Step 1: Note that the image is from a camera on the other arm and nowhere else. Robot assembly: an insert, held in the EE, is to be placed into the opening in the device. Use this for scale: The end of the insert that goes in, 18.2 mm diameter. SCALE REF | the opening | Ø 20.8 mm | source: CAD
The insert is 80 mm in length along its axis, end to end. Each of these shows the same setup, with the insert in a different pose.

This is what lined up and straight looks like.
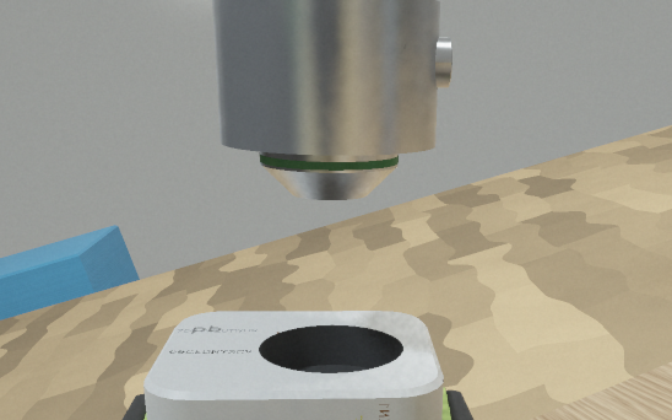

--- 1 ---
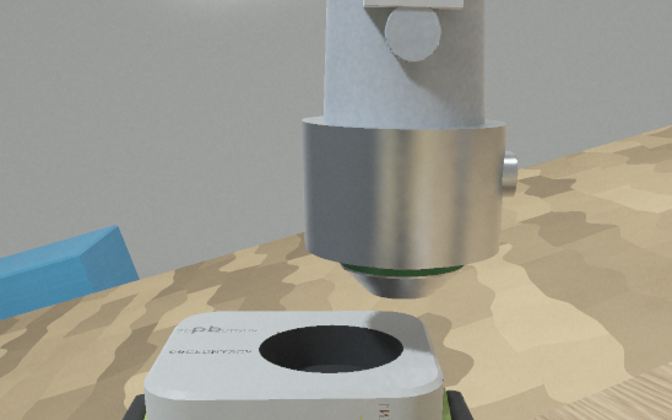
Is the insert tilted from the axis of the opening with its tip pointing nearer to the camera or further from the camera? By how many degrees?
0°
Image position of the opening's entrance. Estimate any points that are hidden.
(331, 347)

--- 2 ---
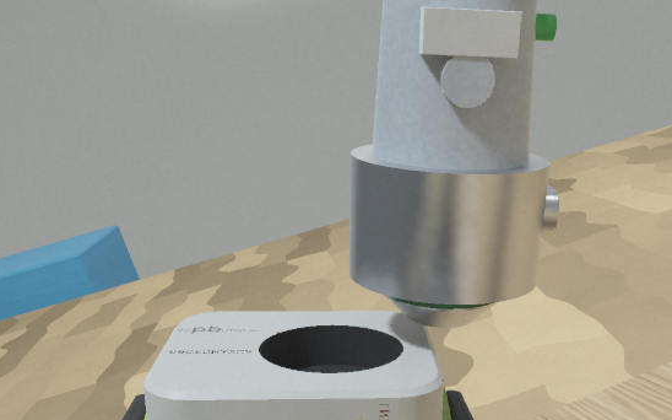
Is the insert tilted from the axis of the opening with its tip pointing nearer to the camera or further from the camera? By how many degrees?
Further, 2°
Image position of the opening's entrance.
(331, 347)

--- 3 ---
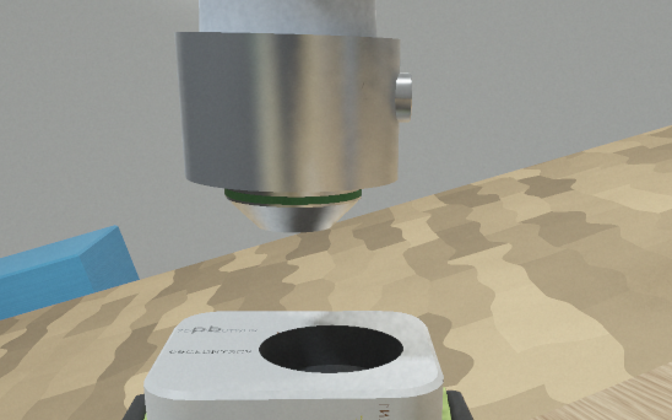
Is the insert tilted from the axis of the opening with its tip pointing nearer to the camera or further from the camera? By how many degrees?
0°
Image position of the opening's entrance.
(331, 347)

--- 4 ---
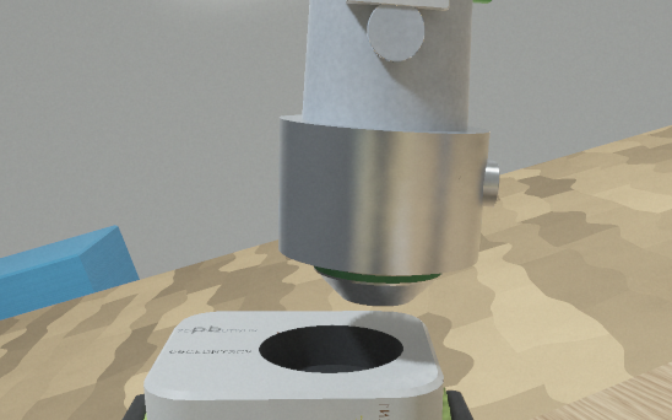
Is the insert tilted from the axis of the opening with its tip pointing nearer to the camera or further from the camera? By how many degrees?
Nearer, 1°
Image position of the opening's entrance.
(331, 347)

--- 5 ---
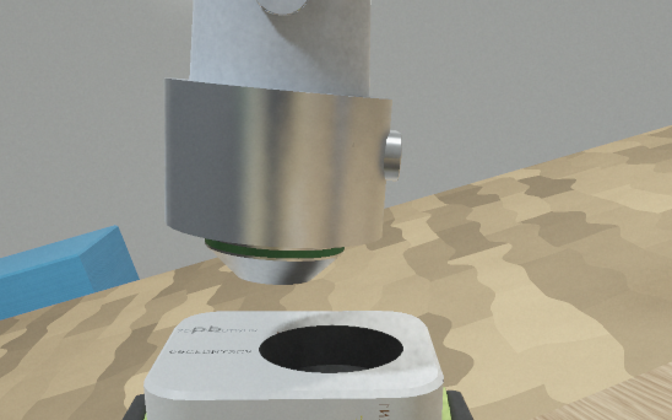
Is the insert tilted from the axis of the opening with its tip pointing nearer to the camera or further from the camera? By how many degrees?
Nearer, 2°
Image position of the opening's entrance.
(331, 347)

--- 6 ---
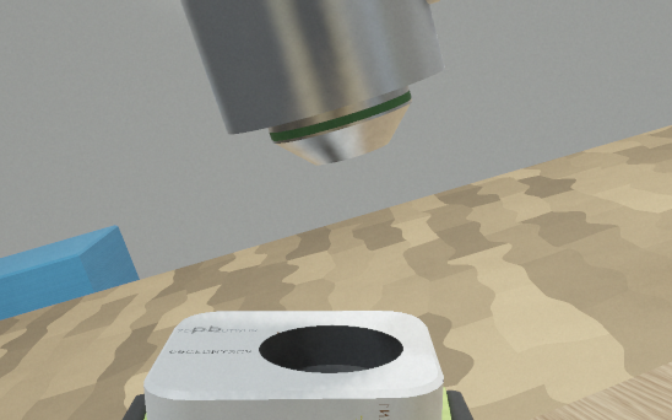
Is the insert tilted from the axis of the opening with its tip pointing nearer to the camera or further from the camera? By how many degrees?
Further, 1°
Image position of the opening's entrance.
(331, 347)

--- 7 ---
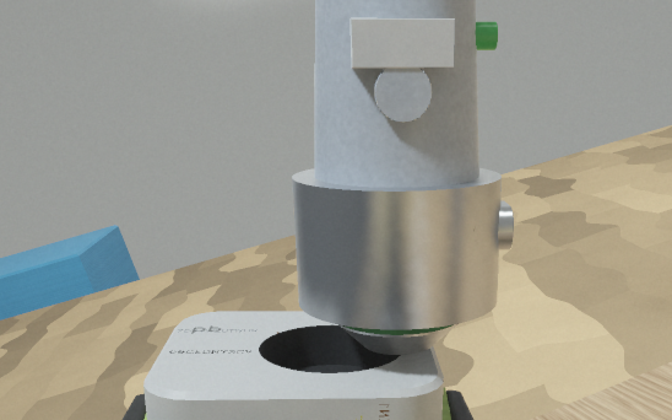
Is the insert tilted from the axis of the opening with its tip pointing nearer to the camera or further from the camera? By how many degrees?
0°
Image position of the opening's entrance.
(331, 347)
